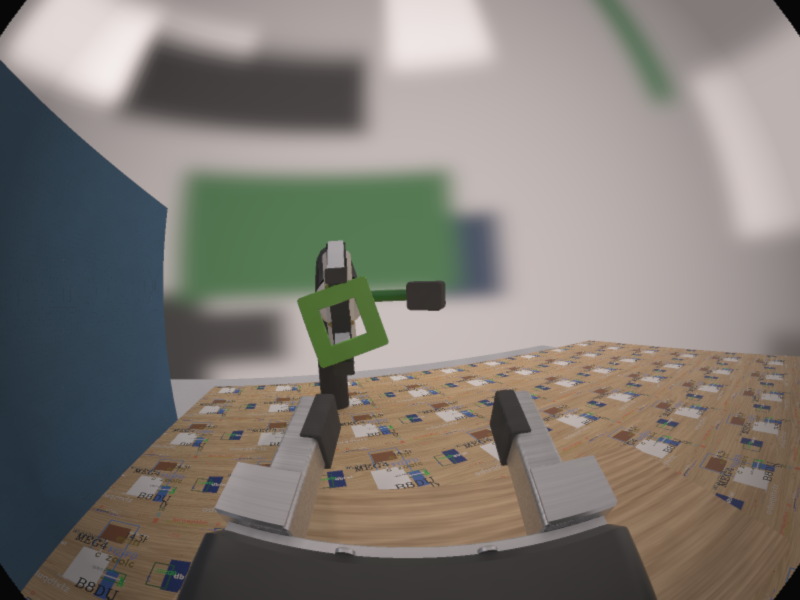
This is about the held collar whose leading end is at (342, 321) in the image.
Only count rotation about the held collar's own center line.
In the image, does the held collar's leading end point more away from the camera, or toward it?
Toward
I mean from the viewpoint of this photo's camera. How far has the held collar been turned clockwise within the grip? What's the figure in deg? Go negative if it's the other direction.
-15
